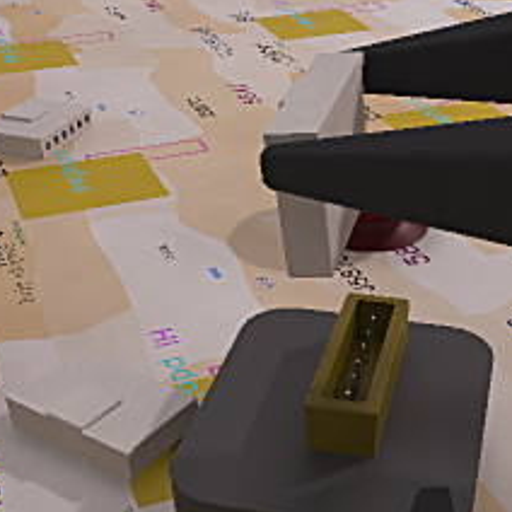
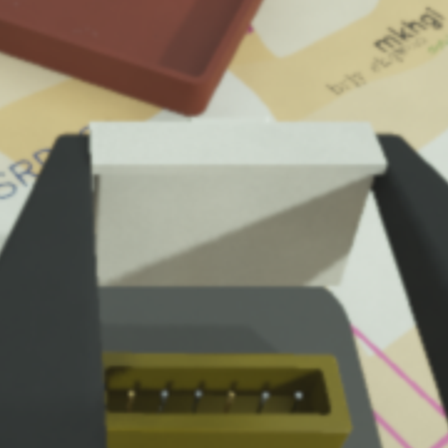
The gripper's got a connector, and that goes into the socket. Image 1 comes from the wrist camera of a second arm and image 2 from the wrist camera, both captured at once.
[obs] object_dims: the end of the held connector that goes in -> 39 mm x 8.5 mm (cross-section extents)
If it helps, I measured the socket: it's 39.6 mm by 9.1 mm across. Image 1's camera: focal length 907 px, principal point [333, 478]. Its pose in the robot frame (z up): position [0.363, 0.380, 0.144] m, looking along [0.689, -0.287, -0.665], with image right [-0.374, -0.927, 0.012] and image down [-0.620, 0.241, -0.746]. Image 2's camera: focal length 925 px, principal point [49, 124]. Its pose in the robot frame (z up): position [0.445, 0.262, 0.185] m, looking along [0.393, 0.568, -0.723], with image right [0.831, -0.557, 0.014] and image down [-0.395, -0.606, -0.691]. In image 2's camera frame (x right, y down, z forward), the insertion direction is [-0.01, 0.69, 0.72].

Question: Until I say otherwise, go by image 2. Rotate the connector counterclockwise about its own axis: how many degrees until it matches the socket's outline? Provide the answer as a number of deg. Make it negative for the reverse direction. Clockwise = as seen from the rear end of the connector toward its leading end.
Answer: 0
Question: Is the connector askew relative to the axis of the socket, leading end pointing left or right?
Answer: right
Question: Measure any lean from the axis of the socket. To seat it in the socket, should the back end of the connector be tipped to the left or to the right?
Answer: right
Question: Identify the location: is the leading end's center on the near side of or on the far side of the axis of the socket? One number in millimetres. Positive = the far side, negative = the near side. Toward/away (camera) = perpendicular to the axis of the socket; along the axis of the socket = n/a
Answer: 4
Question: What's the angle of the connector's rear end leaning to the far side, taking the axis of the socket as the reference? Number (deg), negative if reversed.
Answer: 6
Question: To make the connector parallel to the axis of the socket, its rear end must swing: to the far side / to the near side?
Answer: near side
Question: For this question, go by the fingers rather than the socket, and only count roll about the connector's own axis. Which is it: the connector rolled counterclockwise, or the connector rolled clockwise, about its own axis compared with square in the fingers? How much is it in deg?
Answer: 0 degrees
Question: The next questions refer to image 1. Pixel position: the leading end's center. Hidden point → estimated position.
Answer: [332, 228]
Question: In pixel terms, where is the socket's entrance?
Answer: [361, 347]
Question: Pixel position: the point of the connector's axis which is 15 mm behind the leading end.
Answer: [324, 153]
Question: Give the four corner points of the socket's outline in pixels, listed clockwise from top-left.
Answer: [357, 299], [395, 303], [365, 403], [321, 397]
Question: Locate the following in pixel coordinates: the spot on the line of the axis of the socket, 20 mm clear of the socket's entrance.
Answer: [364, 264]
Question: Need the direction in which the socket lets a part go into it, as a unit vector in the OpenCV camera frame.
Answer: [-0.01, 0.75, 0.67]
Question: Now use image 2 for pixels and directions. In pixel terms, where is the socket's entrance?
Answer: [216, 390]
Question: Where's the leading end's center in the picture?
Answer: [213, 267]
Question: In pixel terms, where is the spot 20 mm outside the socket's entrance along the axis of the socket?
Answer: [234, 330]
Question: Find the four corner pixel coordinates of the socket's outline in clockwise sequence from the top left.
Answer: [104, 366], [322, 367], [332, 415], [106, 413]
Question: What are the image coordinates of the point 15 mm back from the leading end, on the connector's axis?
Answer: [224, 200]
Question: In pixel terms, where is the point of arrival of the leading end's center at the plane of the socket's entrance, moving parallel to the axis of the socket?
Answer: [190, 359]
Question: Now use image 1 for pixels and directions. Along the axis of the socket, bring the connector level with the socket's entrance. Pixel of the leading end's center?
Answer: [330, 353]
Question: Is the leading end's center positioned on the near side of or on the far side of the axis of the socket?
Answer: near side
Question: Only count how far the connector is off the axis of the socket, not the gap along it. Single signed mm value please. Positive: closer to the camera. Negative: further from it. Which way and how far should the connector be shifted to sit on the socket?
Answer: -3
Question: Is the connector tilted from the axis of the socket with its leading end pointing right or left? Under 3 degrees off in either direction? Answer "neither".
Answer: right
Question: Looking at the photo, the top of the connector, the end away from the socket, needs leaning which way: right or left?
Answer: right
